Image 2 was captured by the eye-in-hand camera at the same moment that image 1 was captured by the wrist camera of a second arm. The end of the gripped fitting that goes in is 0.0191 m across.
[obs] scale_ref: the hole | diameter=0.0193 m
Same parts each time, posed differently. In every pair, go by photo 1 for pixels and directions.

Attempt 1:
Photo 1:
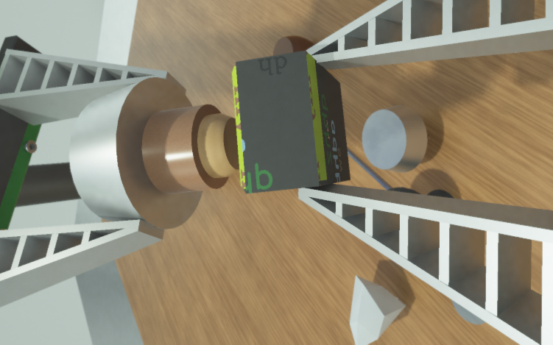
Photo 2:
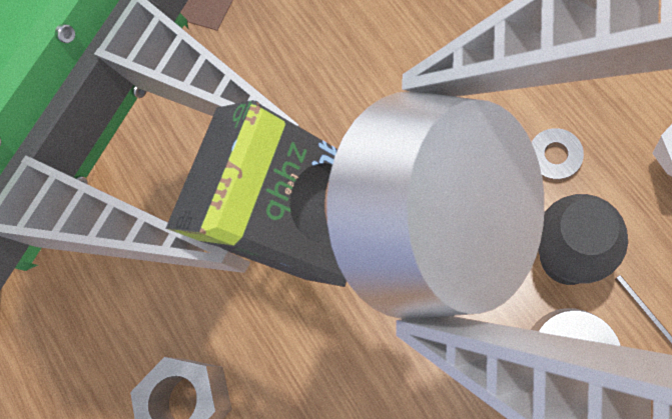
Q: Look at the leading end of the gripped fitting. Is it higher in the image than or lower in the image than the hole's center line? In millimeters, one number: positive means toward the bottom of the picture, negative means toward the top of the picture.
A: 0.0
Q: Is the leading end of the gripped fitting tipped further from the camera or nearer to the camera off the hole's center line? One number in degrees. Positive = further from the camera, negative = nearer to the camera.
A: 0
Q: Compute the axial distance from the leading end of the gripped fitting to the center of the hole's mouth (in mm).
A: 11.0

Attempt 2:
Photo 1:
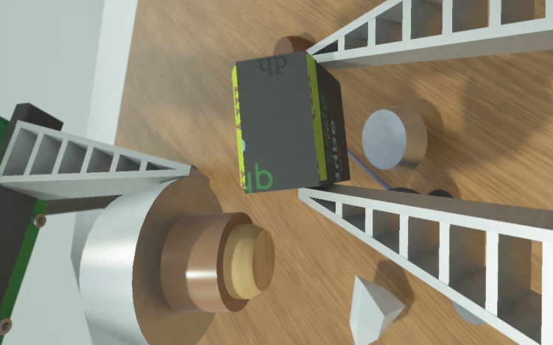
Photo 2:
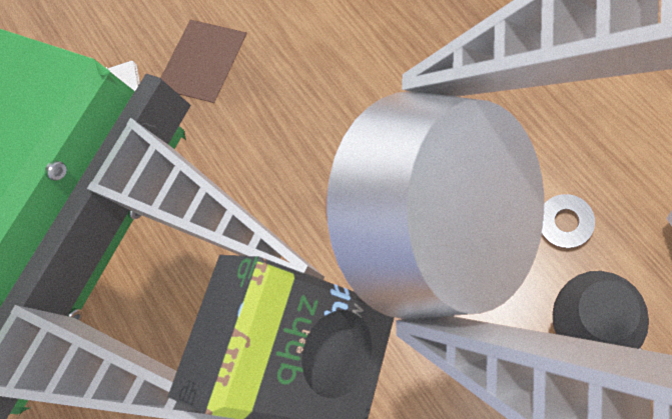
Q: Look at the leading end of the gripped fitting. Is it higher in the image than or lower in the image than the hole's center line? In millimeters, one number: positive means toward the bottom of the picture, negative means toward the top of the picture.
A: 32.9
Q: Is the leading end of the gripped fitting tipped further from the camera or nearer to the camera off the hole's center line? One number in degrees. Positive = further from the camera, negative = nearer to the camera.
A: -1
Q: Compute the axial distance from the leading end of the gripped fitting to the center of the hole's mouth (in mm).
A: 1.4

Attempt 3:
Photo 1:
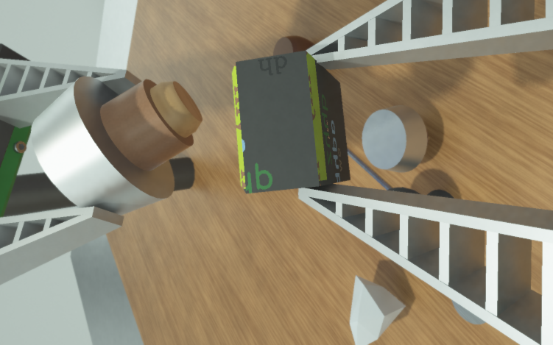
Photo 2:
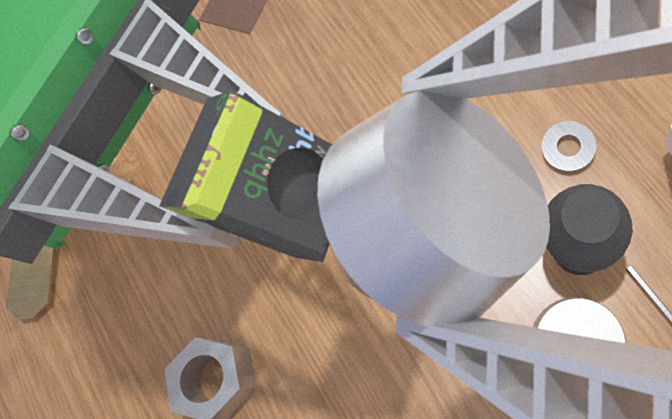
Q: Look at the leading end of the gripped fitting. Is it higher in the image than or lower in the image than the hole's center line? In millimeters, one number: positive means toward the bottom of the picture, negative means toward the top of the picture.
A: -15.0
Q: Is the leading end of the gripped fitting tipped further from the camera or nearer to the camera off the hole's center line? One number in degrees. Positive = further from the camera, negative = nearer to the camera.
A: 15
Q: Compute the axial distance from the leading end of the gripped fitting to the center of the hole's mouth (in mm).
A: 29.6
